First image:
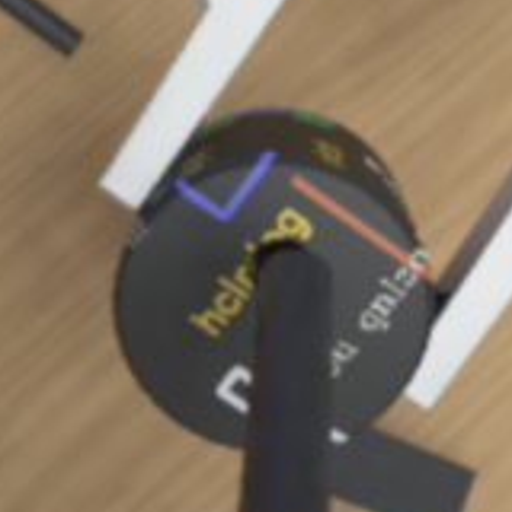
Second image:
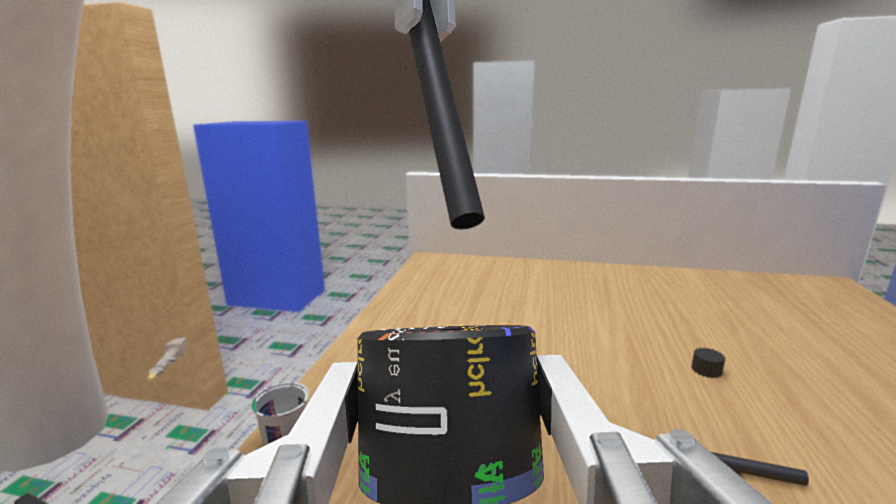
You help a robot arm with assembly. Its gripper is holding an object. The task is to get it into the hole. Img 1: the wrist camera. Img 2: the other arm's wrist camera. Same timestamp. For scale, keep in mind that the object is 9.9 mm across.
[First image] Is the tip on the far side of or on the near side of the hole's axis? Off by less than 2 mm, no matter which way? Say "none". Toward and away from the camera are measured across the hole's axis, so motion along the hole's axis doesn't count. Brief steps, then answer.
The first image: tip at (296, 279), hole at (281, 270)
The second image: tip at (467, 221), hole at (457, 329)
Let g be the gap along the axis, d the offset away from the first image's camera, and s the offset to the right in the first image
s ≈ 2.1 mm
In the first image it looks 1.2 mm out along the axis: 0.32 g + 0.95 d - 0.02 s = 1.2
In the second image it looks 29.7 mm out along the axis: 1.0 g + 0.03 d - 0.02 s = 29.7
Solving: g = 30.0 mm, d = -8.8 mm
Answer: near side
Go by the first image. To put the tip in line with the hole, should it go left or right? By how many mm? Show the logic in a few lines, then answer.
Tip at (296, 279), hole at (281, 270)
Gap along the axis ≈ 30.0 mm
Pushed straight in, it lands at (293, 217)
Its miss has a component of 13.4 px right
Scale that way ≈ 6.25 px/mm
Offset = 13.4 / 6.25 = 2.1 mm
Answer: 2.1 mm left
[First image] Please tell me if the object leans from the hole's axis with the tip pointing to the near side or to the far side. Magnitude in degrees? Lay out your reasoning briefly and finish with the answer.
Tip at (296, 279)
30 mm back along its center line: (288, 440)
If it were straight, that would be at (300, 368)
The difference has a component of 78.0 px to the far side
At about 8.21 px/mm, that's 78.0 / 8.21 = 9.5 mm
Its back end leans asin(9.5 / 30) = 18° that way, so its tip points to the near side
Answer: 18° to the near side
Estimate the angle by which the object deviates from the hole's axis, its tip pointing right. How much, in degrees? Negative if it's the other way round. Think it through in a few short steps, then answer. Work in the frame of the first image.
Tip at (296, 279)
30 mm back along its center line: (288, 440)
If it were straight, that would be at (300, 368)
The difference has a component of 14.2 px left
At about 9.07 px/mm, that's 14.2 / 9.07 = 1.6 mm
Its back end leans asin(1.6 / 30) = 3° that way, so its tip points right
Answer: 3
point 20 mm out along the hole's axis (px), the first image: (281, 314)
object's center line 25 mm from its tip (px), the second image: (450, 149)
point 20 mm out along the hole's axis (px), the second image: (455, 260)
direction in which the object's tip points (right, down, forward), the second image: [0.19, 0.90, -0.40]
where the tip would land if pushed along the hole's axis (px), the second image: (472, 329)
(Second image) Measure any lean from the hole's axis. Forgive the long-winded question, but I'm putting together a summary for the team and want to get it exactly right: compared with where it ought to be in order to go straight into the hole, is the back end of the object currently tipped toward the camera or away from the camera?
Away
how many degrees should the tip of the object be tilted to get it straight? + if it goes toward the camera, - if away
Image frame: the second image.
-16°
